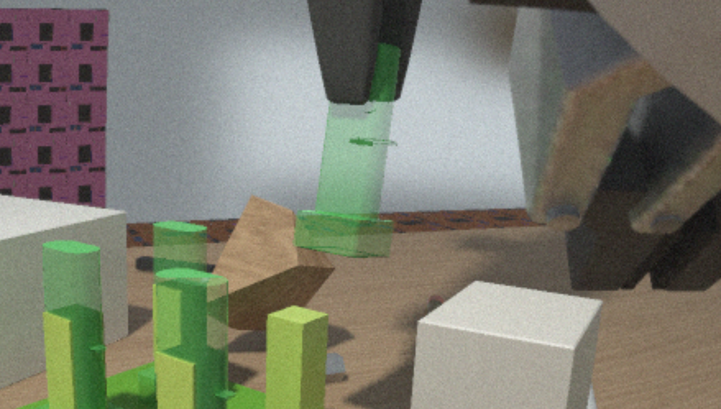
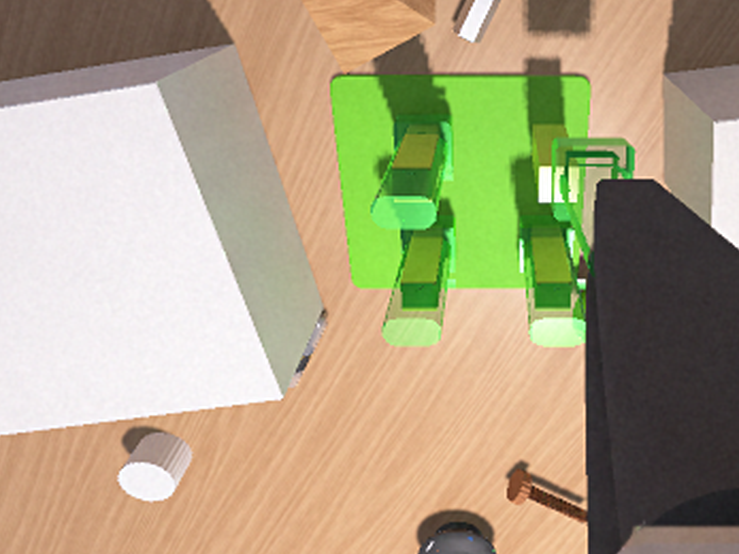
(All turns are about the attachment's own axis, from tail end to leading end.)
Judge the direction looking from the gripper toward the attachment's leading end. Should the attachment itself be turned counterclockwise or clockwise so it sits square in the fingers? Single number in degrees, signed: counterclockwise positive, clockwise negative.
0
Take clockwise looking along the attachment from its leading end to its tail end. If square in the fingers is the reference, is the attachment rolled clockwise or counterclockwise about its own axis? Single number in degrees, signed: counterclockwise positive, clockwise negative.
0
